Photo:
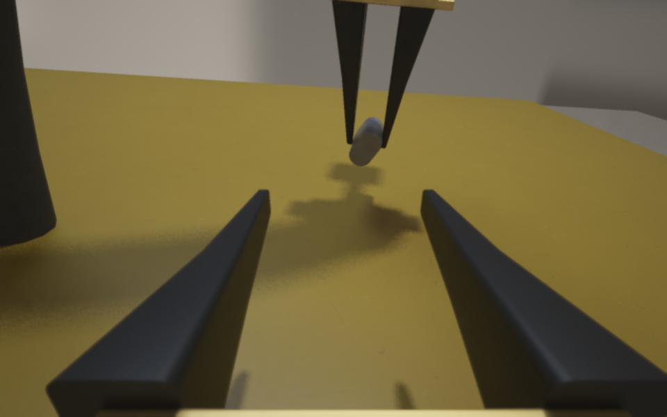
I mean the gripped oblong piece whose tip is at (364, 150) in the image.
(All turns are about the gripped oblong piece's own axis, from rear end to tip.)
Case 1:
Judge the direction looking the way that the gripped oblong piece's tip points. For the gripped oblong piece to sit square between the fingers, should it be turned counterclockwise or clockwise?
clockwise
